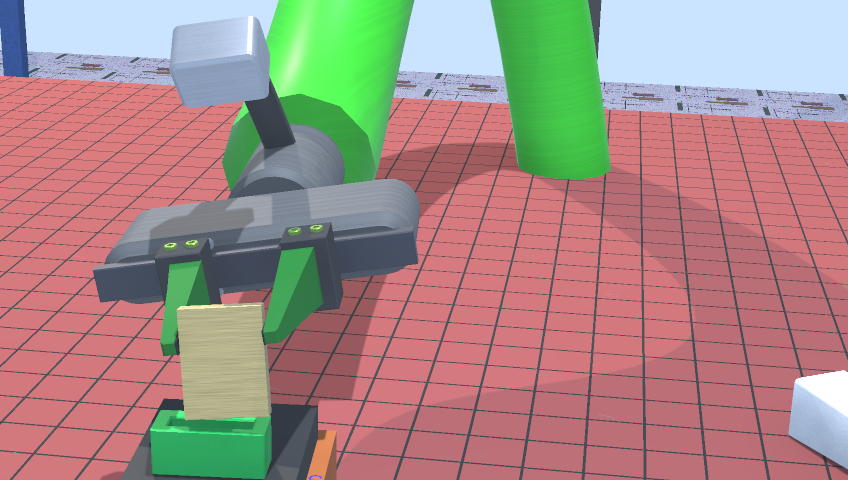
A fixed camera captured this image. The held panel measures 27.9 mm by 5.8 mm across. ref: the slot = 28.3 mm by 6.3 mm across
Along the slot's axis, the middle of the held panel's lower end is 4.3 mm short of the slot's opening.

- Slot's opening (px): (211, 422)
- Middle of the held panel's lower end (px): (228, 416)
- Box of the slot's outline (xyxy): [167, 416, 255, 428]
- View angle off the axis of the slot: 64°
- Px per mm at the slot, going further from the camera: 1.3
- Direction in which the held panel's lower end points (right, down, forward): [0.05, 0.99, 0.11]
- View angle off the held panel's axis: 77°

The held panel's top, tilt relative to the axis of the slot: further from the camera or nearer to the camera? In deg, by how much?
Further, 13°

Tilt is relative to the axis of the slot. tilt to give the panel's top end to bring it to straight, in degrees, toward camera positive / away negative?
+13°

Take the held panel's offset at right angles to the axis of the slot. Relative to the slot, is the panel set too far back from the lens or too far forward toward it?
Too far forward toward the lens, 4.7 mm.

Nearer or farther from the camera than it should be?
nearer

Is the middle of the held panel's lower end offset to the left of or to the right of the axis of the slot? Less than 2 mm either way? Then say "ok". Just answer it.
Right

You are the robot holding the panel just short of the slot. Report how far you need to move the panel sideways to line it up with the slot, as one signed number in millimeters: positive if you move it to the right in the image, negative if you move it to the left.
-5.7 mm

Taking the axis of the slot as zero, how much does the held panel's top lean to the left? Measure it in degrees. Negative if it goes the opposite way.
3

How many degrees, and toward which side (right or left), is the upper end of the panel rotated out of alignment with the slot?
3° to the left
